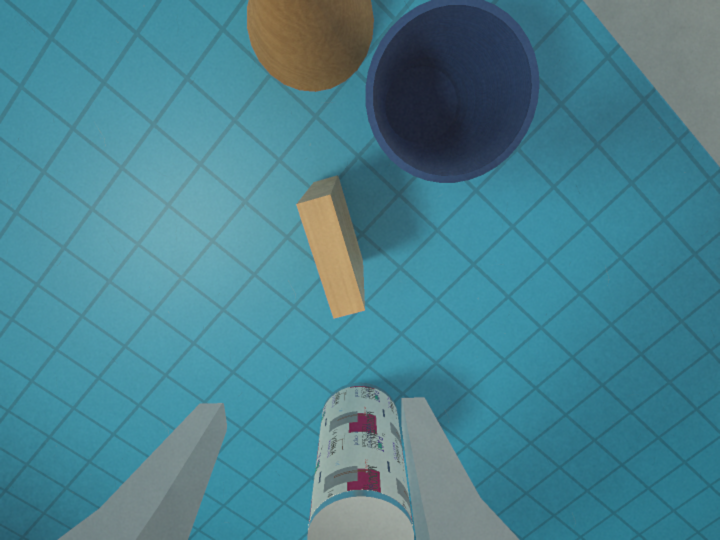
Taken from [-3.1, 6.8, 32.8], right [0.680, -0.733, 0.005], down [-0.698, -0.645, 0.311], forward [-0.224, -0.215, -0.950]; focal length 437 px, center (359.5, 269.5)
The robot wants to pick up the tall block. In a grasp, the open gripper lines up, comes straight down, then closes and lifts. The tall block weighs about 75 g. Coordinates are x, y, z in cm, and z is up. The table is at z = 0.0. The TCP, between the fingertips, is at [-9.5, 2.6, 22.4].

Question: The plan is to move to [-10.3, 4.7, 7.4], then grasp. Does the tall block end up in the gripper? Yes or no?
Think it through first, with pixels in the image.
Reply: Open fingertips: [260, 245] and [342, 243]
Their height above the table: 7.4 cm
Way in: a finger hits the tall block at [346, 247].
Answer: No
